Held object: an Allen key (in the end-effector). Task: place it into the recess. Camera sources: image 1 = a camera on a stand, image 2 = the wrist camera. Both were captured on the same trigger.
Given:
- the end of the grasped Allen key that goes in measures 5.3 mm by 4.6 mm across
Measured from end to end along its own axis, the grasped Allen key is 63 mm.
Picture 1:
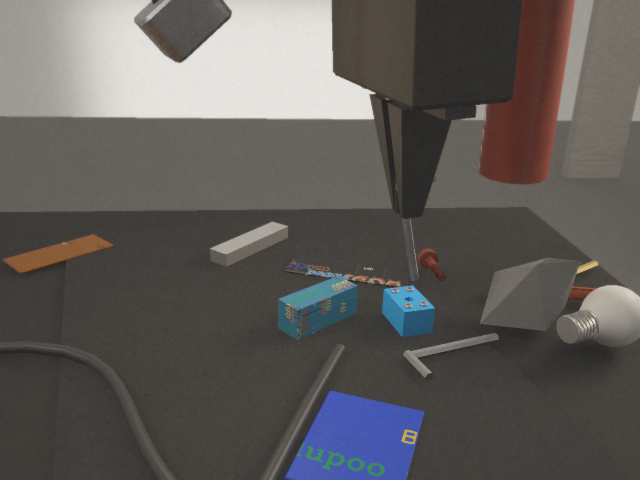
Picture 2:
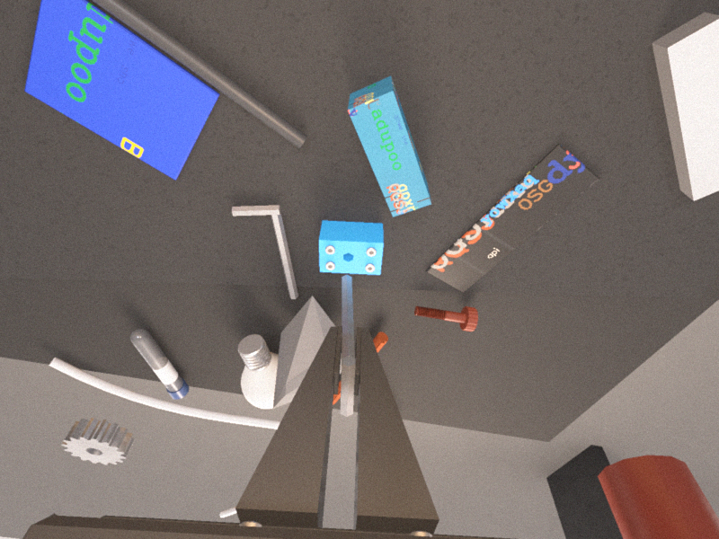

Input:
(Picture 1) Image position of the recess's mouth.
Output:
x=409, y=299
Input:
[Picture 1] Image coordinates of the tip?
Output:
x=414, y=279
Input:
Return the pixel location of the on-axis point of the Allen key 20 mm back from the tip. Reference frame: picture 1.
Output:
x=410, y=249
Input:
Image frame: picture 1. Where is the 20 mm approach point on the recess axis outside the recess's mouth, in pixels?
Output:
x=412, y=269
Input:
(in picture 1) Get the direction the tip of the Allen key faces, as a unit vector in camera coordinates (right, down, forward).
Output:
[0.18, 0.90, 0.38]
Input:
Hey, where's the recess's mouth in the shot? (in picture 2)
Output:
x=348, y=257
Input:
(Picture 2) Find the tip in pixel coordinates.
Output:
x=346, y=279
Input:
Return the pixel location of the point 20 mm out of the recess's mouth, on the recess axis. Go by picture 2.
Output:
x=346, y=284
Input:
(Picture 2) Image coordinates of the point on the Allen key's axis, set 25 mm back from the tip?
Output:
x=347, y=308
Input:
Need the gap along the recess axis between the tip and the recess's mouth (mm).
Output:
13
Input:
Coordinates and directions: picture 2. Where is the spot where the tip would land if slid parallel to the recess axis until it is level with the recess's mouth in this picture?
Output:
x=348, y=261
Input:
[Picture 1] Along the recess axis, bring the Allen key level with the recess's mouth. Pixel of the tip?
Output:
x=412, y=298
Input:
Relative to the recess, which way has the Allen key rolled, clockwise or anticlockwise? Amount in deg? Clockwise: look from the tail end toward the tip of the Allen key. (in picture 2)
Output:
Unclear from this view: somewhere between 14 deg clockwise and 15 deg anticlockwise. I'd look again from closer, or from another side.
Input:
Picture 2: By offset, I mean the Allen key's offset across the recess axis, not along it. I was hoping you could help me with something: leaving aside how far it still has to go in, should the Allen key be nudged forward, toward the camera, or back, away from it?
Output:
forward
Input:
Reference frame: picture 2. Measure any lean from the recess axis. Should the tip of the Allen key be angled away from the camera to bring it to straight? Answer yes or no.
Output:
no
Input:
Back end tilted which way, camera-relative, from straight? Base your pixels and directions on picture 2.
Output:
Toward the camera.
